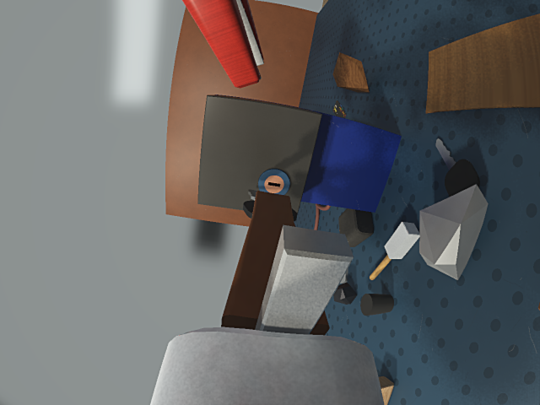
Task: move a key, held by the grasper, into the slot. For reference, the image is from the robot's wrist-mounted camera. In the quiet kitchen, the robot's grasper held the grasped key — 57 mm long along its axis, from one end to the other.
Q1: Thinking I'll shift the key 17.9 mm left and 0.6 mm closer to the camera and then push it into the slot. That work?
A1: Not yet. That move goes the wrong way. Tilt the key's rear end 17° left and 8° farther from the camera, pivoting on its leading end. Shift the key 17.9 mm right and 0.6 mm closer to the camera. Then slide it straight in.
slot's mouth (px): (274, 184)
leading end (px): (250, 190)
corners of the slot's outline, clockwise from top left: (268, 182), (280, 183), (279, 186), (267, 185)
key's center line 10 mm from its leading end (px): (253, 194)
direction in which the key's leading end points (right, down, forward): [-0.32, -0.30, 0.90]
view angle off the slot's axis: 23°
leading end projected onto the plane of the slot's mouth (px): (250, 185)
